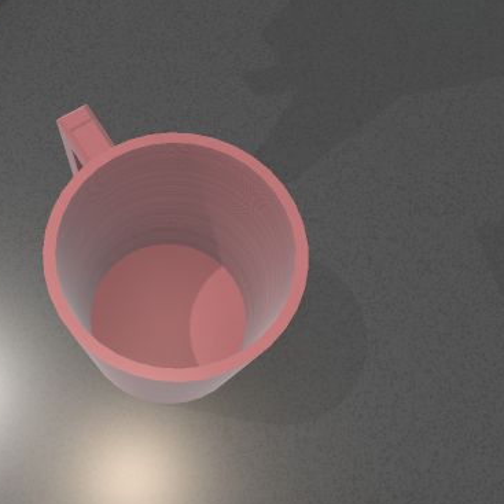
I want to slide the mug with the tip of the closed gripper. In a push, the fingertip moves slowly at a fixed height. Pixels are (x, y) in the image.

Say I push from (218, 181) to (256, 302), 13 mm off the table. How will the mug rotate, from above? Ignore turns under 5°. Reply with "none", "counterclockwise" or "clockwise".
clockwise
